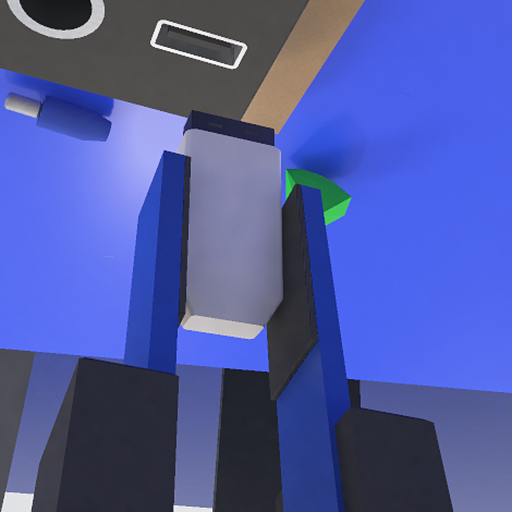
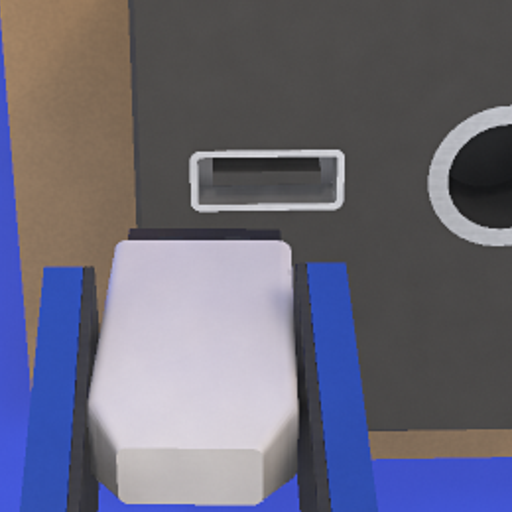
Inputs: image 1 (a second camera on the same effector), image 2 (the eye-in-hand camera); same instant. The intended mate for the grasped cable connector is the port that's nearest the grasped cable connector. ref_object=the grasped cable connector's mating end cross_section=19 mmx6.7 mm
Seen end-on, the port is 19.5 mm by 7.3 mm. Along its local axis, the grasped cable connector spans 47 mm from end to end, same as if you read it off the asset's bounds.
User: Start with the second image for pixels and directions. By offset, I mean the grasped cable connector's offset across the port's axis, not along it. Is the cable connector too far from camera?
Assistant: No

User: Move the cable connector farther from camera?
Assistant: Yes

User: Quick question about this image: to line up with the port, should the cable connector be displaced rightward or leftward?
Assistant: It should be displaced rightward.

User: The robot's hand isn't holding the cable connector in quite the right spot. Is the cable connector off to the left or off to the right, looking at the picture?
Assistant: It's off to the left.

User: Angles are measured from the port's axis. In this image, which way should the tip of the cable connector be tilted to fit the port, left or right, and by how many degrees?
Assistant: Left, 3 degrees
